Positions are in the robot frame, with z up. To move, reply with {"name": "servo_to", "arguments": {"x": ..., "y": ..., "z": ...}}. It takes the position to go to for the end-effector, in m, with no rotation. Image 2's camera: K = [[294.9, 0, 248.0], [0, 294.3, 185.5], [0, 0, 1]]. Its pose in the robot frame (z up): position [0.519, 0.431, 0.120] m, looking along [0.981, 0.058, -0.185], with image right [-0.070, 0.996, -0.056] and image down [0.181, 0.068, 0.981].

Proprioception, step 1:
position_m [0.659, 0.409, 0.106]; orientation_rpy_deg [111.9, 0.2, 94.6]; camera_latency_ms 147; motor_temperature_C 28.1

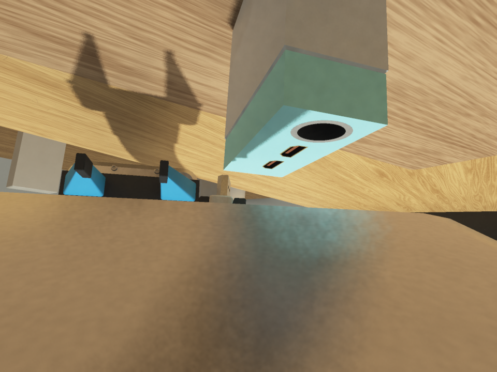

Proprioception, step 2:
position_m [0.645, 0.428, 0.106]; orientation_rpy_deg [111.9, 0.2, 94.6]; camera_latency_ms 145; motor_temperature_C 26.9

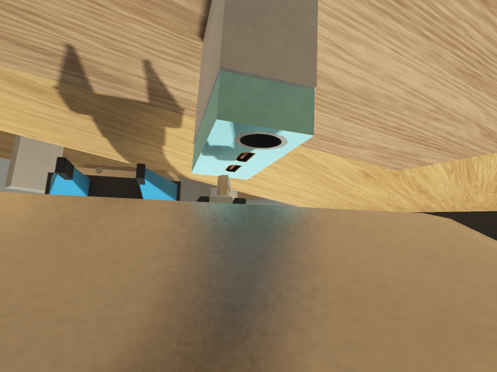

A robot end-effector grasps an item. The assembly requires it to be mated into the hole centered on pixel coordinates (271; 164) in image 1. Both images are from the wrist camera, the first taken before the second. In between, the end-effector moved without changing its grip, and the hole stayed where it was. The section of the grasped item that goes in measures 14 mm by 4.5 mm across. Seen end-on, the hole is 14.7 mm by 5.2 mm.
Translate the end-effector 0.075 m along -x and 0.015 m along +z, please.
{"name": "servo_to", "arguments": {"x": 0.570, "y": 0.428, "z": 0.121}}
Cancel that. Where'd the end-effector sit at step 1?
[0.659, 0.409, 0.106]
